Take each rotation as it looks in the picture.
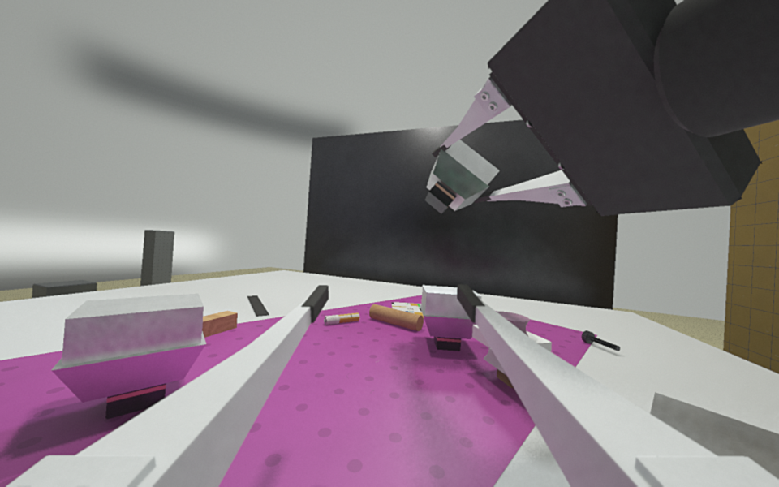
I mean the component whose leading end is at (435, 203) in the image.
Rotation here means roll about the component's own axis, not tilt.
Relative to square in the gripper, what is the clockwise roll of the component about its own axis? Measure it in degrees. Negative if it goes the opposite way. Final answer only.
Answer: -18.3
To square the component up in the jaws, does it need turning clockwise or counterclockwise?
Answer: clockwise
